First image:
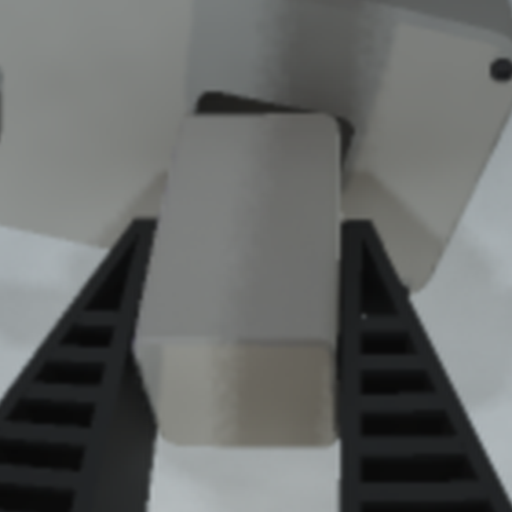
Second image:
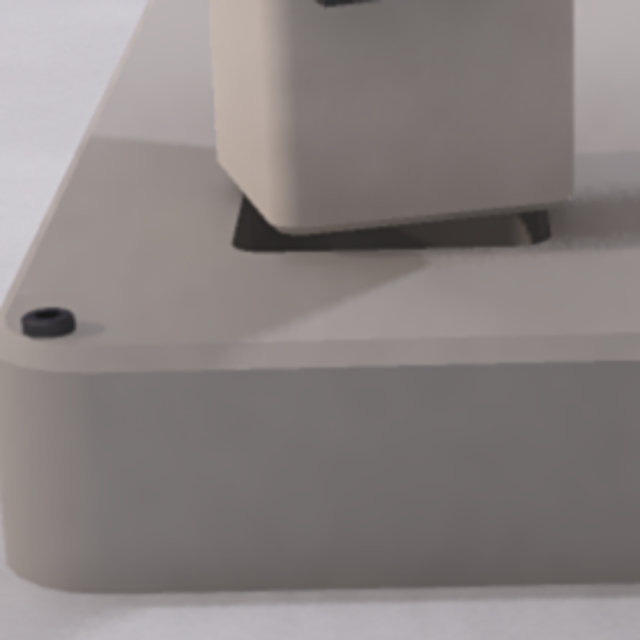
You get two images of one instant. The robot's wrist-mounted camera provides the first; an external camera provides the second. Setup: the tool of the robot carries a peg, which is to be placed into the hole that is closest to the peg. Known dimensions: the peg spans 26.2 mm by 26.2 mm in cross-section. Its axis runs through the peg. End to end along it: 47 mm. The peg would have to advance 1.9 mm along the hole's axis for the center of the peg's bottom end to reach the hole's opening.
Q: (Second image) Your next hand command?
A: Turn the peg 16° clockwise, as seen from its back end. Then guide it straight in.
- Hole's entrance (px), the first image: [263, 163]
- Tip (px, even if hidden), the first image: [263, 172]
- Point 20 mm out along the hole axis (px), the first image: [254, 248]
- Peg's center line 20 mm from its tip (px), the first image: [254, 258]
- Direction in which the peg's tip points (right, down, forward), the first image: [-0.01, -0.62, 0.79]
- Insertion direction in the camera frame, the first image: [-0.01, -0.62, 0.79]
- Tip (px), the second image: [390, 184]
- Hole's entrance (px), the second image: [392, 205]
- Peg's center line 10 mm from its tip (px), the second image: [387, 69]
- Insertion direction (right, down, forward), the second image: [0.03, 0.92, 0.39]
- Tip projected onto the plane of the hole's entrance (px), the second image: [391, 206]
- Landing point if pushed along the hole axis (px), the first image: [264, 164]
